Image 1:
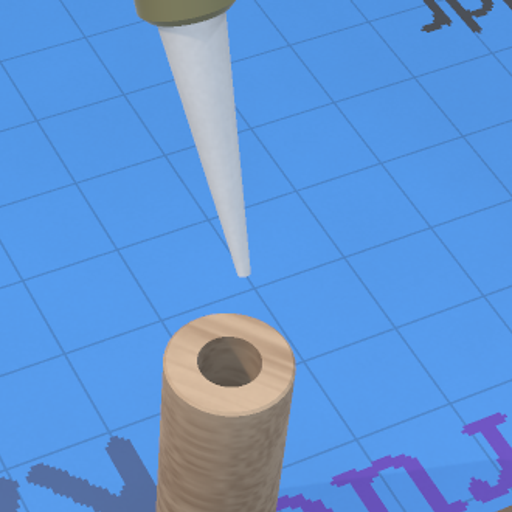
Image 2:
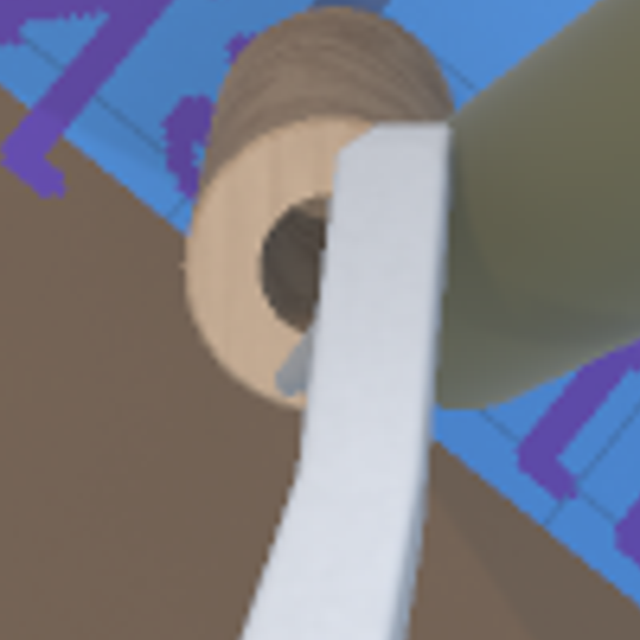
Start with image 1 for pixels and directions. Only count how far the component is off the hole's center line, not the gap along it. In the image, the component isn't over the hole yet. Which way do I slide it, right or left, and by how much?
Left, 0.8 mm
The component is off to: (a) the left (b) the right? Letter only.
b
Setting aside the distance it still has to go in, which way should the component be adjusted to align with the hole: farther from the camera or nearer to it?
Farther
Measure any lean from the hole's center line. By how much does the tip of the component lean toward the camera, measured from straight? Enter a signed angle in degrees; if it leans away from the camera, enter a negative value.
21°
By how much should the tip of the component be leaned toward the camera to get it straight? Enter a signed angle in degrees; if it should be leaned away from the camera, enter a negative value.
-21°
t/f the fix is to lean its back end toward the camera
true
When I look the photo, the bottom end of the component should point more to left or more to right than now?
left
